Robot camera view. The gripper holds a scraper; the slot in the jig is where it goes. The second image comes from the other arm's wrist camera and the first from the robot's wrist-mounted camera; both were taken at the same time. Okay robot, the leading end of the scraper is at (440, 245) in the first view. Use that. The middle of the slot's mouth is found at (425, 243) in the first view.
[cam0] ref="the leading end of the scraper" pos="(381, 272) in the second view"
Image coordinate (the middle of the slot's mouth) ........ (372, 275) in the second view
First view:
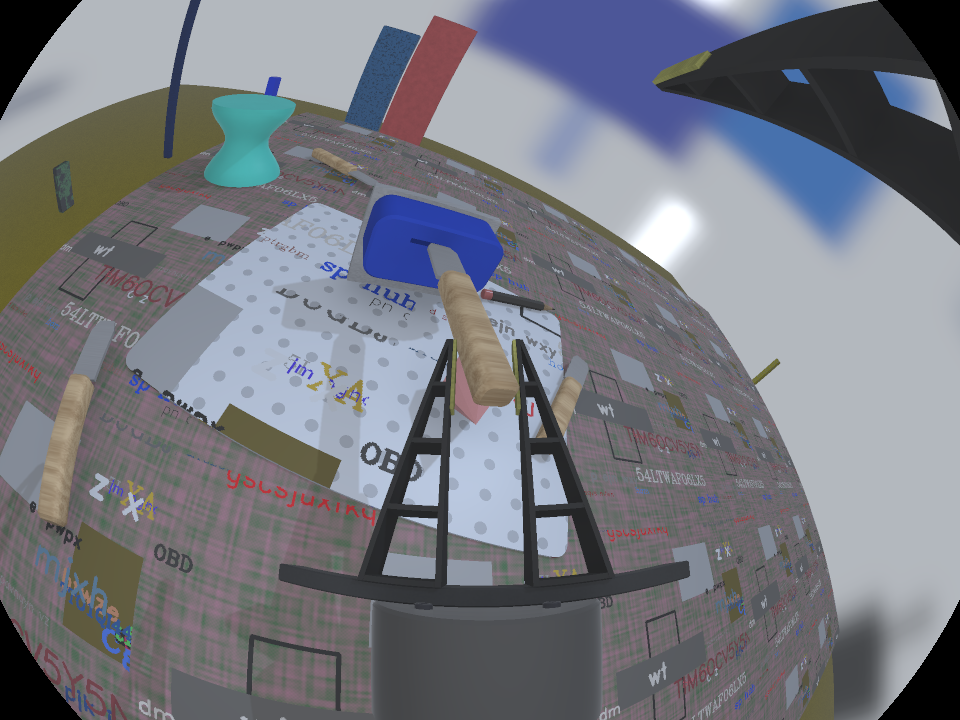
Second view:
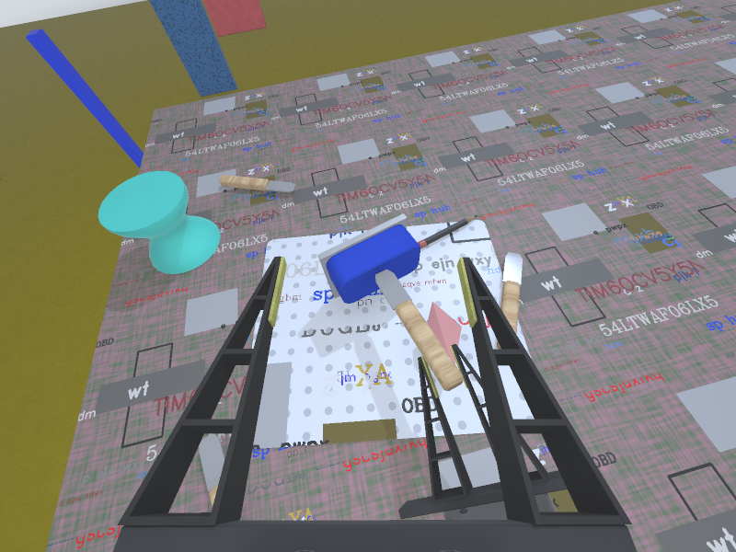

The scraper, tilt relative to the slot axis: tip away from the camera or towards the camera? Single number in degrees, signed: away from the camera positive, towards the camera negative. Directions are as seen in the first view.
7
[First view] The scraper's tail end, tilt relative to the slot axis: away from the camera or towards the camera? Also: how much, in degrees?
Towards, 7°
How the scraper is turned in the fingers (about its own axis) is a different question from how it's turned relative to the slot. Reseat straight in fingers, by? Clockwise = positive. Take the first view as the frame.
-25°
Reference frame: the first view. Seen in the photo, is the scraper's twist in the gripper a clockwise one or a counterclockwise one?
It's a clockwise twist.
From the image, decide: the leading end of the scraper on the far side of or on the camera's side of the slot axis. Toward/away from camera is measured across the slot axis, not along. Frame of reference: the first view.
Far side
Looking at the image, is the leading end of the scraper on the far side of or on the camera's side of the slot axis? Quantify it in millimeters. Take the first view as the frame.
Far side, 4 mm
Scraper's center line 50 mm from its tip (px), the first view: (456, 287)
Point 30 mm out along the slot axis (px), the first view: (433, 271)
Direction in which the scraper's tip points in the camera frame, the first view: [-0.26, -0.70, 0.66]
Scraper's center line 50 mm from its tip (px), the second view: (406, 310)
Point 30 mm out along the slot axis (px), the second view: (388, 299)
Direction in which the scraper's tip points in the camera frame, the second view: [-0.42, -0.69, 0.59]
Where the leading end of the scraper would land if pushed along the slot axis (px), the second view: (380, 270)
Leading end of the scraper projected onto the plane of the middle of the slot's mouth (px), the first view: (439, 244)
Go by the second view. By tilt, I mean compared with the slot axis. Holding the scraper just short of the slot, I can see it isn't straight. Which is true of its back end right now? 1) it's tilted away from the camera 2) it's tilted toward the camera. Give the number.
2
